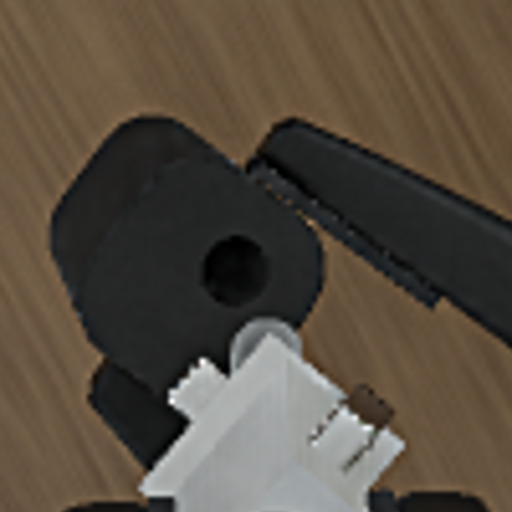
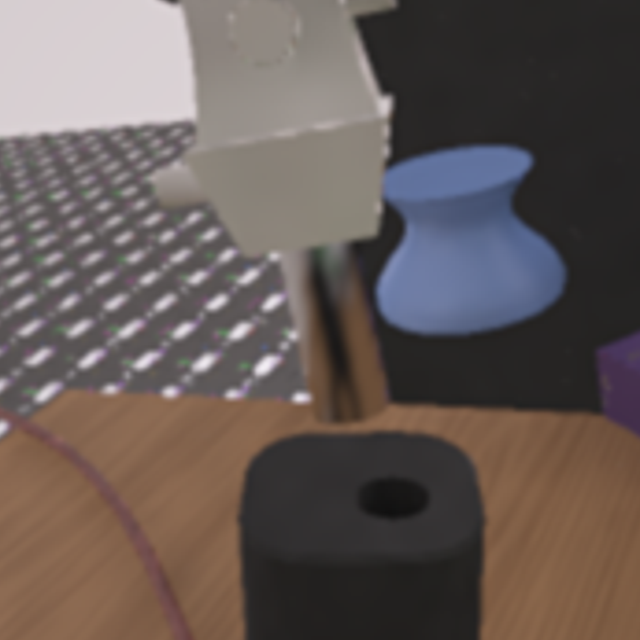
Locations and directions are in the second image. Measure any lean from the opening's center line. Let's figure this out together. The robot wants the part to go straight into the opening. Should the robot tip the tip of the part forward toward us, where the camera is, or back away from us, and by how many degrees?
Back away from us, 8 degrees.

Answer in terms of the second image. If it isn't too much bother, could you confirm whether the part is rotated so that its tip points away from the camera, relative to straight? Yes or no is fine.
No

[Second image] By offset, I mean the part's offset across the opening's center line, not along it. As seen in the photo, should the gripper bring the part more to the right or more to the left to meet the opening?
It should bring it more to the right.

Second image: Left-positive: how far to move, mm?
-3.9 mm

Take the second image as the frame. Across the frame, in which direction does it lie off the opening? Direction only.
left

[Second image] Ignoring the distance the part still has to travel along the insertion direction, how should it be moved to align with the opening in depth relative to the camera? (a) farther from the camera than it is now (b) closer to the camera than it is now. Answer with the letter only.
a

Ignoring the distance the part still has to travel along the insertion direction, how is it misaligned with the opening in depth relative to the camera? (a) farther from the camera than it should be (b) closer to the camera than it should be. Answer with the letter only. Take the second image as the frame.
b

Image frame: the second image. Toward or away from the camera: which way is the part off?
Toward the camera

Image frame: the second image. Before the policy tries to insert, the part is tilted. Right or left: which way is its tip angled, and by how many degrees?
Right, 10 degrees

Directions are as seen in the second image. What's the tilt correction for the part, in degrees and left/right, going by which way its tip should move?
10° left

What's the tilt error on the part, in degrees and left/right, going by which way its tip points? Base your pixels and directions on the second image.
10° right
